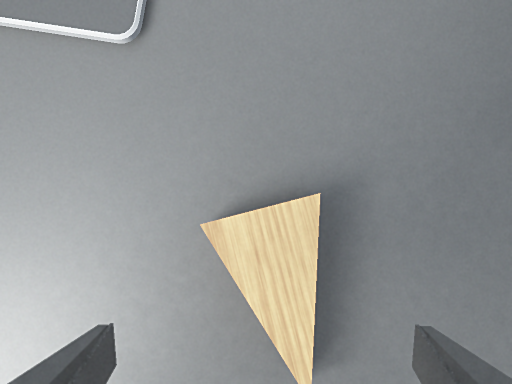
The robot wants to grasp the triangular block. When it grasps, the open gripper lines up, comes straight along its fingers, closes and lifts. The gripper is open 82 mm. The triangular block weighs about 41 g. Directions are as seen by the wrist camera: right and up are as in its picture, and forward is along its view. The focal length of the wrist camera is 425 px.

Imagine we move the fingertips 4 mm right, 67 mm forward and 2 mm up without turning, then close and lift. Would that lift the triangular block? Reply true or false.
false
